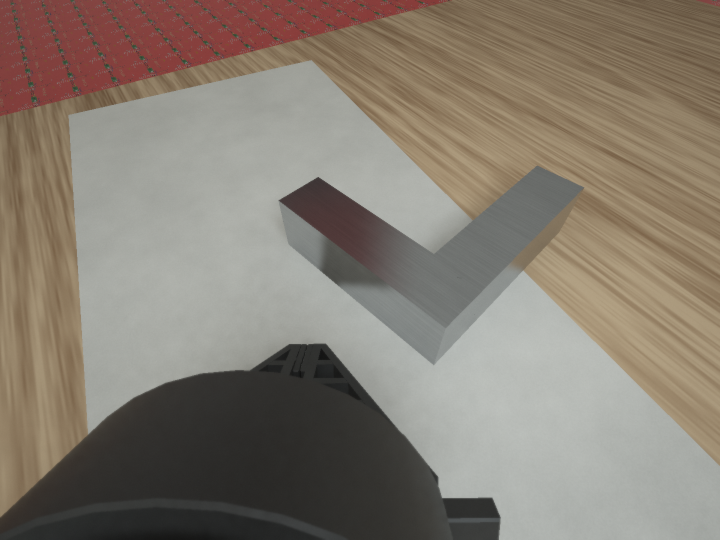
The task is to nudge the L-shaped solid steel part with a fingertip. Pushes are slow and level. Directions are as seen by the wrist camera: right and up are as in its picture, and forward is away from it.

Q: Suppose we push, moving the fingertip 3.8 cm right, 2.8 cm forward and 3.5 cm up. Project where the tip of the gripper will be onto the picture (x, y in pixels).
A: (394, 273)

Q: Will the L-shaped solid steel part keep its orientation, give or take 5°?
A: Yes.
